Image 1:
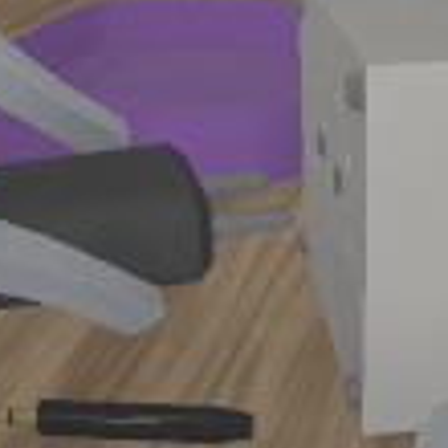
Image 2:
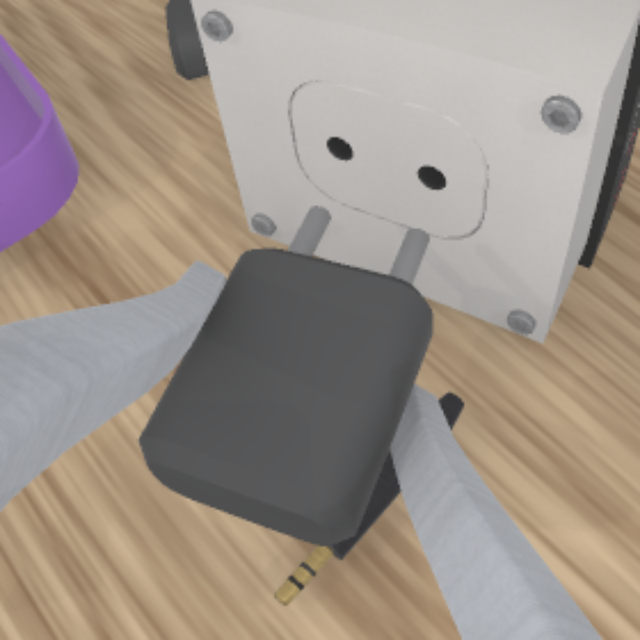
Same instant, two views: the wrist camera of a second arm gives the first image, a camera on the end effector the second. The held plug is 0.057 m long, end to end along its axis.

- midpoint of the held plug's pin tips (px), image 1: (277, 197)
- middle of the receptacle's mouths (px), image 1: (329, 162)
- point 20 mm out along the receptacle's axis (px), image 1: (223, 169)
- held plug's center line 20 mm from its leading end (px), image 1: (172, 210)
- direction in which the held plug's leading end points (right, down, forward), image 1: [0.98, -0.14, 0.14]
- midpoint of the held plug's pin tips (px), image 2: (369, 223)
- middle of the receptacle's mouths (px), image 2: (384, 162)
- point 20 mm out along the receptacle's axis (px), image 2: (332, 236)
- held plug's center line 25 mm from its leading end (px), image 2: (318, 331)
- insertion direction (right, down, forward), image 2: [0.49, -0.76, 0.43]
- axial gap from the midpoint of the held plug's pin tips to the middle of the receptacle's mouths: 0.0103 m
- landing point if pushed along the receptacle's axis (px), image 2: (393, 187)
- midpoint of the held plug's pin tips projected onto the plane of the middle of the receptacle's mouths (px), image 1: (330, 193)
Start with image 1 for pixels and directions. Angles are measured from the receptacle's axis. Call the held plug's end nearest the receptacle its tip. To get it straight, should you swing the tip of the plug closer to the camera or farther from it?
closer
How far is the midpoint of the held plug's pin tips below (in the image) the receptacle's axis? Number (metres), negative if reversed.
0.0059
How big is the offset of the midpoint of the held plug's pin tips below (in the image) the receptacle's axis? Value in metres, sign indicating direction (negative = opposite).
0.0059
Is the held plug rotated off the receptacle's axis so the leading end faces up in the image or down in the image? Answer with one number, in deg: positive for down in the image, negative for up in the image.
-3
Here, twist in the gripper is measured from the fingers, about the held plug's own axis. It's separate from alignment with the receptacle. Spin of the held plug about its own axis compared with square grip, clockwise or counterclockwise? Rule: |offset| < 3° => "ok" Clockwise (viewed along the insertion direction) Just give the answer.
counterclockwise
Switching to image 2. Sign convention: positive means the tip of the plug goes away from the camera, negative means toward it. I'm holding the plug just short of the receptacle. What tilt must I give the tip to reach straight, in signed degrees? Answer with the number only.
-3
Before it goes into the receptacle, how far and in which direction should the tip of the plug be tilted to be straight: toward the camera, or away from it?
3° toward the camera
